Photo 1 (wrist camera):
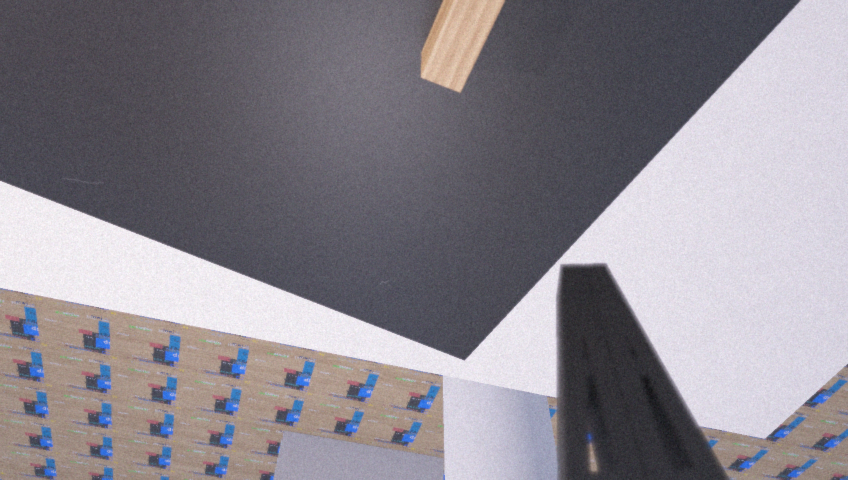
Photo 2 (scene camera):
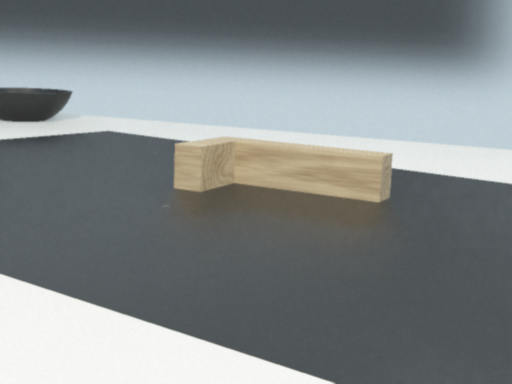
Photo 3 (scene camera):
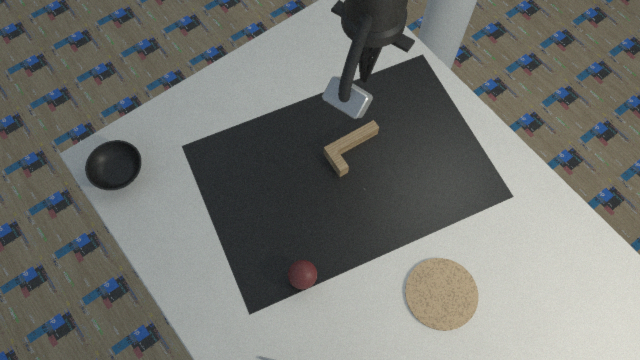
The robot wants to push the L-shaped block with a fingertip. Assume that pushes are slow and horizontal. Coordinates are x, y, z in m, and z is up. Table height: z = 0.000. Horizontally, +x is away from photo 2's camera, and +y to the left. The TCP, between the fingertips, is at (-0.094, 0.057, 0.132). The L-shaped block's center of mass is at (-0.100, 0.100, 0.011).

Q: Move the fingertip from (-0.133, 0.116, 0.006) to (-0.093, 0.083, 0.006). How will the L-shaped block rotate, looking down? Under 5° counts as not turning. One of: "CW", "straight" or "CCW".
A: CCW
